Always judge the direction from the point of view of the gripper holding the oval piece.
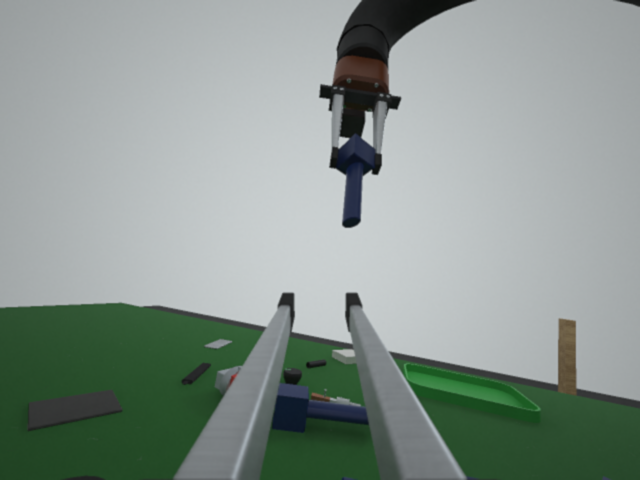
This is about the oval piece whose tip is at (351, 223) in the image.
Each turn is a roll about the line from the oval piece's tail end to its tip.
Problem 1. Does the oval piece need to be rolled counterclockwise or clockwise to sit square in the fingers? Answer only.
Clockwise
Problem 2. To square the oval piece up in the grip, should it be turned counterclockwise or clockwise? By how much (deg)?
32° clockwise
